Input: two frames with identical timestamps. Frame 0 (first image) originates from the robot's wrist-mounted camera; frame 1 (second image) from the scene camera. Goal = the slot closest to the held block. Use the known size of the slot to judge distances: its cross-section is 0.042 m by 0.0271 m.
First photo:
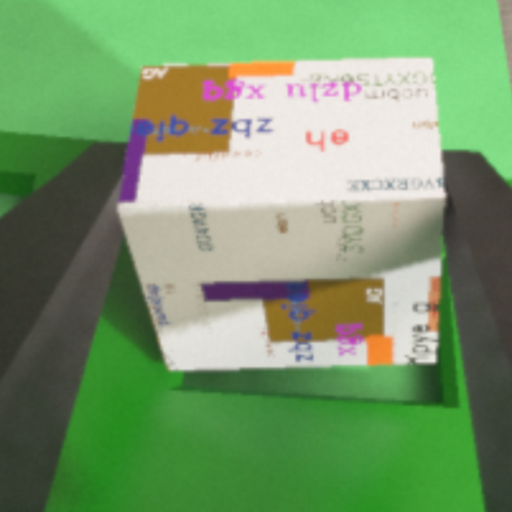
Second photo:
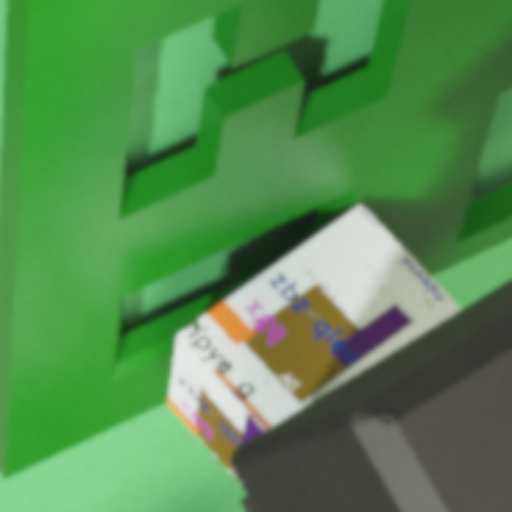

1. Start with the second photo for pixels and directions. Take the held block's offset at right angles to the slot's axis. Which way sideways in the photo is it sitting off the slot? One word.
right
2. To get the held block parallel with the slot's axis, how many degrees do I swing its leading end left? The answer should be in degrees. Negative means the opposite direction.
-10
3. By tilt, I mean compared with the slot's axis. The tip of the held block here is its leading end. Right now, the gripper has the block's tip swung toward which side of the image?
Left
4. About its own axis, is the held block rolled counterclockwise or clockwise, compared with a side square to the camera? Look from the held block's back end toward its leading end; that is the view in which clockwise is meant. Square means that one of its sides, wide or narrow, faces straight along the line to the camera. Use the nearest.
Clockwise
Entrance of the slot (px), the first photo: (317, 317)
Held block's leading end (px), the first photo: (303, 297)
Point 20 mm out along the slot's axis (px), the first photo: (333, 243)
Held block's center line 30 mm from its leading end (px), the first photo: (289, 174)
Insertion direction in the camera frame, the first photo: [-0.16, 0.64, 0.75]
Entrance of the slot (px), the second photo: (231, 287)
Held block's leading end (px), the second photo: (263, 305)
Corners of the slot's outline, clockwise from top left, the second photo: (130, 299), (344, 199), (327, 275), (122, 372)
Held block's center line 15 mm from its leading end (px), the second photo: (319, 365)
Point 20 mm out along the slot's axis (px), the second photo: (289, 377)
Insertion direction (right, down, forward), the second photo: [-0.47, -0.81, 0.36]
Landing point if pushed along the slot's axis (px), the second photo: (246, 279)
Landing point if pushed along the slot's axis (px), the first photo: (299, 317)
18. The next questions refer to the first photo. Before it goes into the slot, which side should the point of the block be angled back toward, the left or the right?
It should be angled back toward the left.
